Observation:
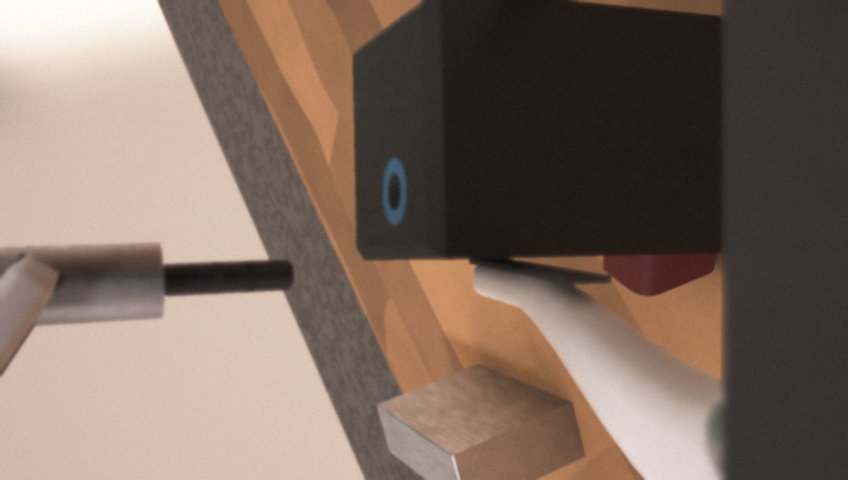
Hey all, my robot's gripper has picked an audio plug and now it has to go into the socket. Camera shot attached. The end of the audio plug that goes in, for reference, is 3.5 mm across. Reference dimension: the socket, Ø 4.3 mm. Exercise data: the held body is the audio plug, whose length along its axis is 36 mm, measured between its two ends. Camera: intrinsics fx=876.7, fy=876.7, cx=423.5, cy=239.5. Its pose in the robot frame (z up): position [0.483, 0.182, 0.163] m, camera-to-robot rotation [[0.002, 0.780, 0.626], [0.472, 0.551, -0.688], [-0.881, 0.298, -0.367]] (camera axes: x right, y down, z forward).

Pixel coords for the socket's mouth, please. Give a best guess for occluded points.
(394, 191)

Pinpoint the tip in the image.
(291, 274)

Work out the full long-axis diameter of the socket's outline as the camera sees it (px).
38 px

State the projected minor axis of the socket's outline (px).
13 px

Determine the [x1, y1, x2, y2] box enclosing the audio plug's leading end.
[289, 263, 294, 285]

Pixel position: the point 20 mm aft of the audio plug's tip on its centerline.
(100, 283)

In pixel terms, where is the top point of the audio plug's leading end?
(291, 263)

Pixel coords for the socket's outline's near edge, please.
(401, 190)

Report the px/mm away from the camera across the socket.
3.1

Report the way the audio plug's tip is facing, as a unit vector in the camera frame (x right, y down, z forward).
[0.93, -0.03, 0.37]

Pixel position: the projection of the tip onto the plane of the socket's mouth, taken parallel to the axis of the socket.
(384, 271)

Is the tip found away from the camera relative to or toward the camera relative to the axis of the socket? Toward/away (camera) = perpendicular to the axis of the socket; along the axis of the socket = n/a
away

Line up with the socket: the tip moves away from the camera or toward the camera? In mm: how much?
toward, 4 mm

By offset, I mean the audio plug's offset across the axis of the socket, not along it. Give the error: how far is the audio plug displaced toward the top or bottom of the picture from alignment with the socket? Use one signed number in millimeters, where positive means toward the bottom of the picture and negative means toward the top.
+9 mm

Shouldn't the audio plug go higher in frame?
Yes

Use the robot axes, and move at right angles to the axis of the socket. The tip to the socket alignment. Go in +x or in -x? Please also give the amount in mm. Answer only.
-x, 9 mm

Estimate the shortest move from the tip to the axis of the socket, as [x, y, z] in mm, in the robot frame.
[-9.4, -1.9, -2.5]

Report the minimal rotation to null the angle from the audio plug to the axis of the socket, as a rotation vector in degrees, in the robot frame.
[0, -1, 0]

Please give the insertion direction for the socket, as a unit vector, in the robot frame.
[0.23, 0.17, -0.96]
